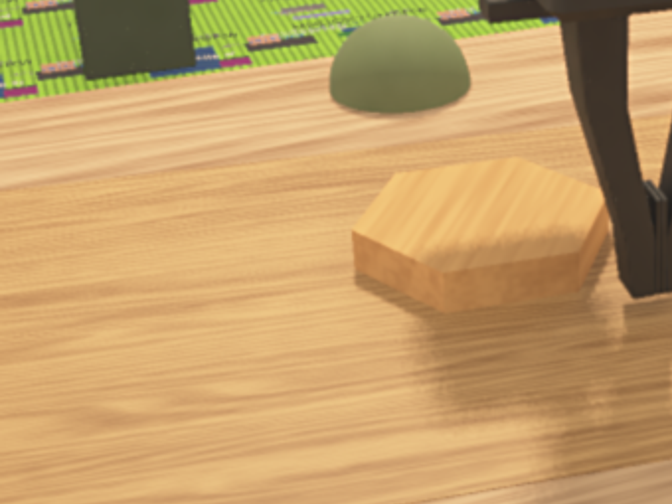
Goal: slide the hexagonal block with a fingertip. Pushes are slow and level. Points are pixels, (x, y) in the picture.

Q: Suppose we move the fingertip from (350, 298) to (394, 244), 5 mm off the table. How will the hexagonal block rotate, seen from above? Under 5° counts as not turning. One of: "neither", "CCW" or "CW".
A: CW
